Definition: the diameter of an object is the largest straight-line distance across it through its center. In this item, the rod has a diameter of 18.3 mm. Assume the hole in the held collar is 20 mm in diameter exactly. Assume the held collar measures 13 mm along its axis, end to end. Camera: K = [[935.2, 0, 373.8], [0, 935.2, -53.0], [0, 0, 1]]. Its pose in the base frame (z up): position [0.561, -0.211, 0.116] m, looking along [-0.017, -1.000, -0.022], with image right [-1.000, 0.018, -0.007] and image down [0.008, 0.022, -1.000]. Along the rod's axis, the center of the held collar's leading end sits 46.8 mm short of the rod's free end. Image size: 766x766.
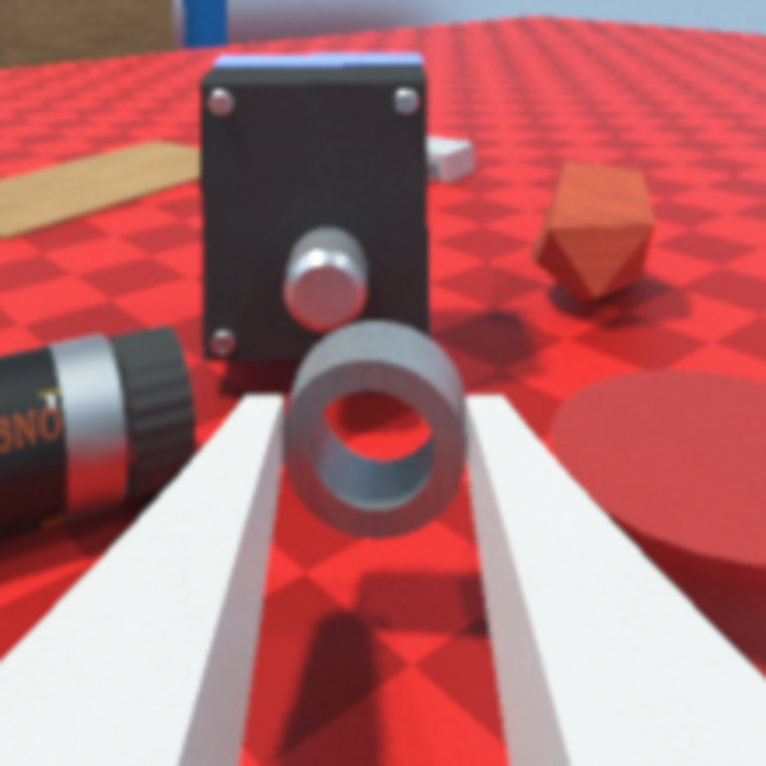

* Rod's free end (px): (324, 294)
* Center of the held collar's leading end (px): (379, 404)
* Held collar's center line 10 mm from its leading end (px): (374, 438)
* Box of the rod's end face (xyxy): [293, 263, 356, 325]
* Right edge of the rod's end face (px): (356, 295)
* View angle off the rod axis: 22 degrees
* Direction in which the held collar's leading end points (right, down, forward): [0.10, -0.07, 0.99]
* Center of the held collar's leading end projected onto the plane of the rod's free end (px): (374, 298)
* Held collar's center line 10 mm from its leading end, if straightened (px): (381, 435)
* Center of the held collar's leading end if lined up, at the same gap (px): (315, 399)
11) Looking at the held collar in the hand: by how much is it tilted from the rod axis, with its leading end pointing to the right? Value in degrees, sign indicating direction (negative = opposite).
+7
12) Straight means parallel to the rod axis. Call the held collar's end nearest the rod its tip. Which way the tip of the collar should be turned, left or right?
It should be turned to the left.
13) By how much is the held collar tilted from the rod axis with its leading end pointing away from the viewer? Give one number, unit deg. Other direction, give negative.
-3
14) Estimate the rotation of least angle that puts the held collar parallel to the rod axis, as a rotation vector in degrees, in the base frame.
[3, 0, 7]
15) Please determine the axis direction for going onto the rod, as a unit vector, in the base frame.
[0.00, -1.00, 0.00]
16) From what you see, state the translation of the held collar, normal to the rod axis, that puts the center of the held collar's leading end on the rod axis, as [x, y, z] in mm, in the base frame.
[11.2, 0.0, 1.0]
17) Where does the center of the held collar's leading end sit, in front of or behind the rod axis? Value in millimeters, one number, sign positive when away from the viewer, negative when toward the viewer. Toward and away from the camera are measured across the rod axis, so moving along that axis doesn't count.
+1
